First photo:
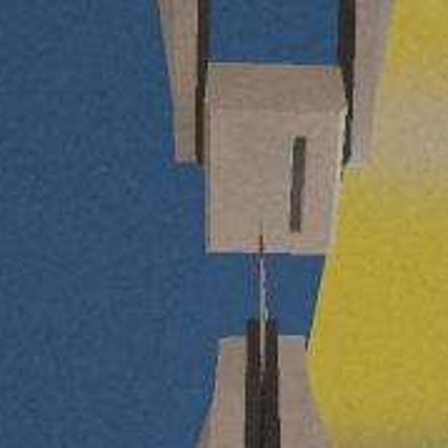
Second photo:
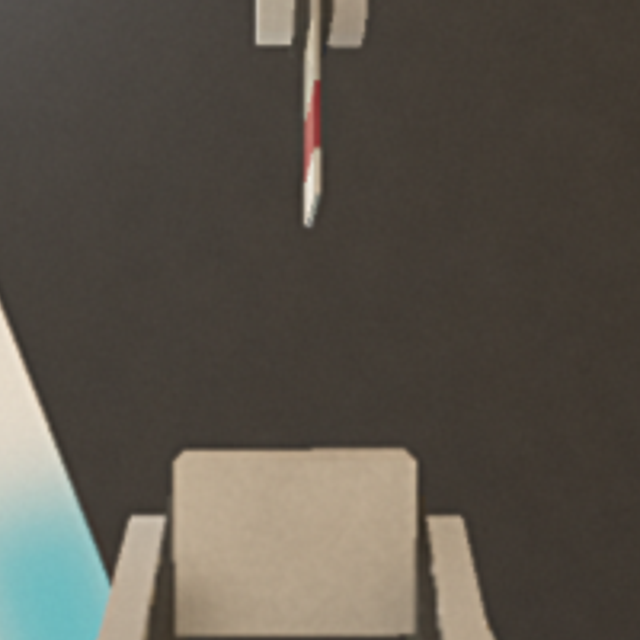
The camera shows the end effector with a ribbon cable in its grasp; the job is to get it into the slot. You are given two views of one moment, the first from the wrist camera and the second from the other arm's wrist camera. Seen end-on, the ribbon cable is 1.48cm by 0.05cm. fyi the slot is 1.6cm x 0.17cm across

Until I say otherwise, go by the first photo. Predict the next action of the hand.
Roll the ribbon cable 4° clockwise, as seen from its back end. Shift the ribbon cable 5 mm right. Then guide it straight in.
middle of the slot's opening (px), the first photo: (296, 186)
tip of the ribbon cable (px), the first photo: (262, 268)
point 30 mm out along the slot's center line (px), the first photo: (303, 294)
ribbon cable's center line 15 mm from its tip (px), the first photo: (262, 332)
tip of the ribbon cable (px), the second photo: (312, 211)
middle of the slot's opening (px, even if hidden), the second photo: (257, 454)
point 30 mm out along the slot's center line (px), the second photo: (256, 136)
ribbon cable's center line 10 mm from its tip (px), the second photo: (312, 104)
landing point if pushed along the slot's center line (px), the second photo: (312, 454)
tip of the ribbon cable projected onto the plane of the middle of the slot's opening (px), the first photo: (262, 188)
